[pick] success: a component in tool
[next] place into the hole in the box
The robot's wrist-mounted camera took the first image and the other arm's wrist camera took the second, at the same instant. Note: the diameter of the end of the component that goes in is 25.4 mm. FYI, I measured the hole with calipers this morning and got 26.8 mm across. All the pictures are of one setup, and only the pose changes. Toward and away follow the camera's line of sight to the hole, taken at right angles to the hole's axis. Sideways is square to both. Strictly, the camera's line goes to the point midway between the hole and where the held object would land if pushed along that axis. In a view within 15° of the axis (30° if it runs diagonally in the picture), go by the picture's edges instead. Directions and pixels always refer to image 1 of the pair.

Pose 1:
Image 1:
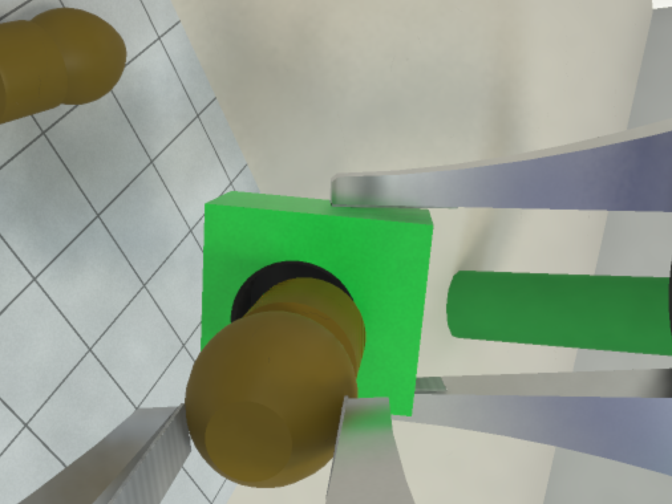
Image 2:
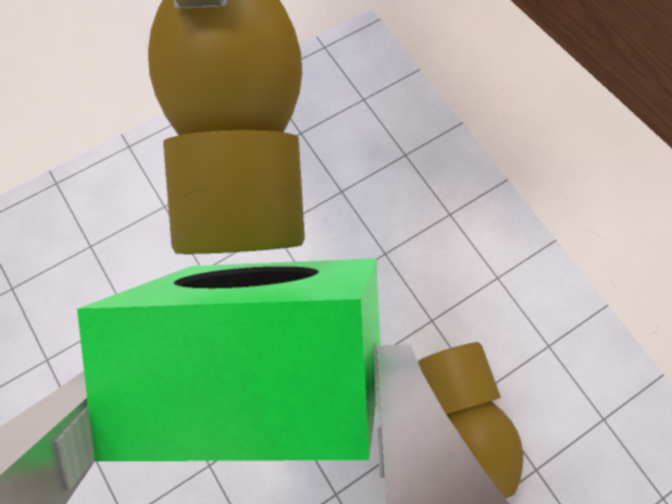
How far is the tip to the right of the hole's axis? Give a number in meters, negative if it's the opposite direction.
0.0036
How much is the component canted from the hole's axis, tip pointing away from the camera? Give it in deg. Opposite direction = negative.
-1

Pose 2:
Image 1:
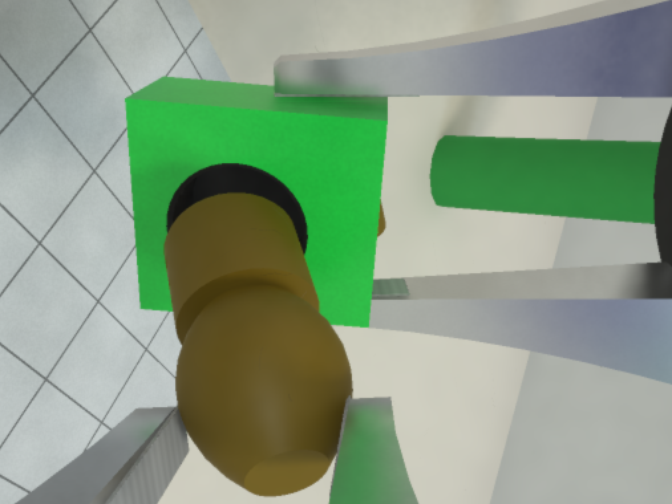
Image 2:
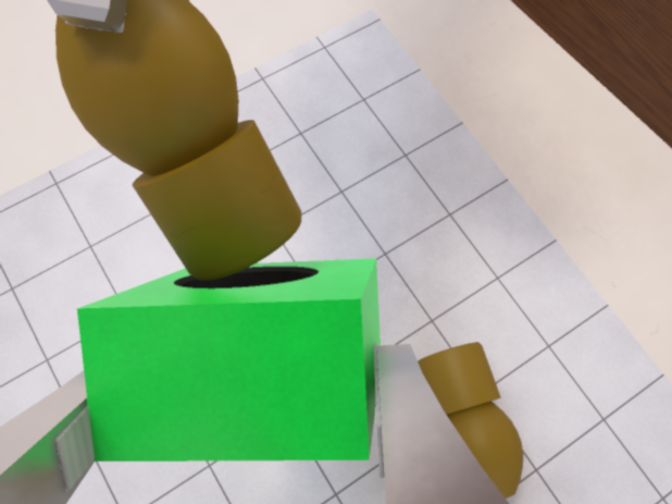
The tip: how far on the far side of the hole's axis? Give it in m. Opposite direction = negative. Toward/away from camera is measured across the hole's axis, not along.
-0.0004
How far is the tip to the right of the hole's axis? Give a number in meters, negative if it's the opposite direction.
-0.0003
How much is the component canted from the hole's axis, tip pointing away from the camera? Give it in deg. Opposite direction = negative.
-10

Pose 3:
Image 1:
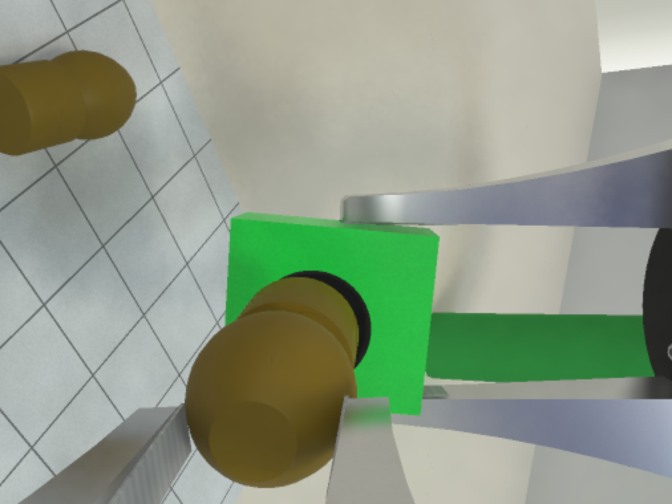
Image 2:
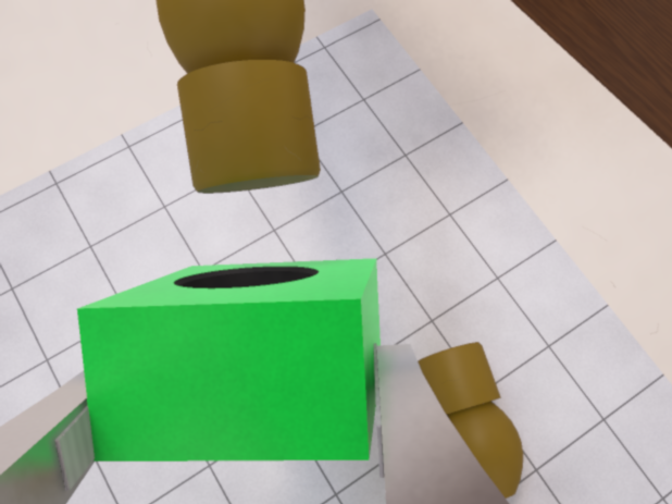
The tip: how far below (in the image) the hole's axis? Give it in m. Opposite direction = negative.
-0.0033
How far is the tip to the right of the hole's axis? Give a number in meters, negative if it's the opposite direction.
-0.0013
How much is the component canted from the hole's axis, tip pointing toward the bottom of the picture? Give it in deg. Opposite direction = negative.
-5

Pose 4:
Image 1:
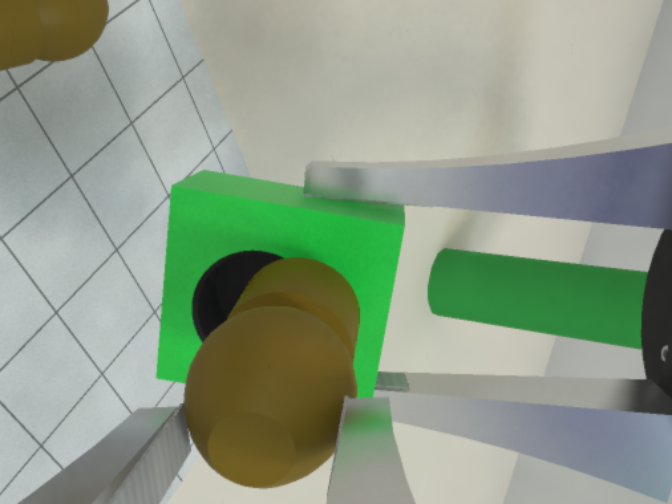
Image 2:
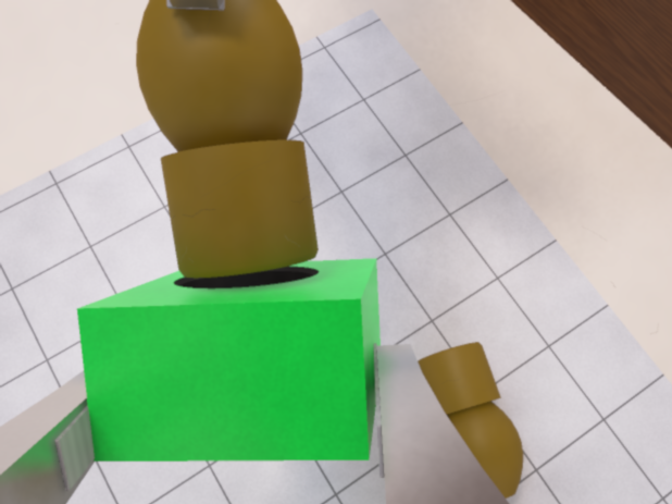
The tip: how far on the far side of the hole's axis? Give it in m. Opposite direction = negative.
-0.0064
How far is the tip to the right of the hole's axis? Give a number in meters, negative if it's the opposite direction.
0.0083
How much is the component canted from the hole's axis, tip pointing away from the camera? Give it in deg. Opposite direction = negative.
-4

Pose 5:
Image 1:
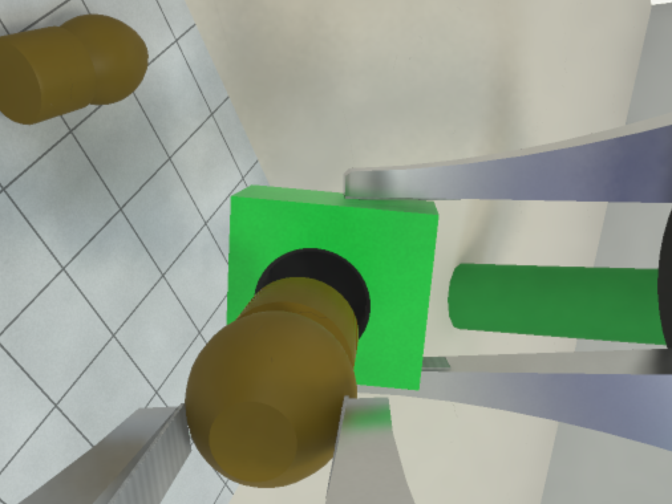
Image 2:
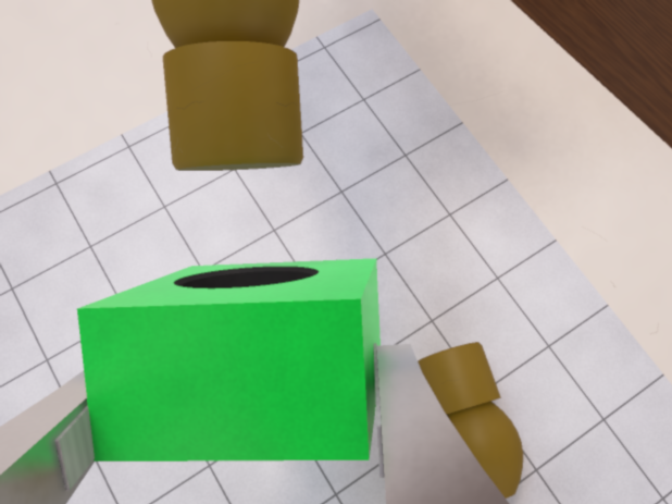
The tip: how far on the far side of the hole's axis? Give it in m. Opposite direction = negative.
0.0000
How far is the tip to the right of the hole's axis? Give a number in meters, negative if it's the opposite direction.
0.0000
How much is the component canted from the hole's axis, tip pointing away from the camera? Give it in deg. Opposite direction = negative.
0
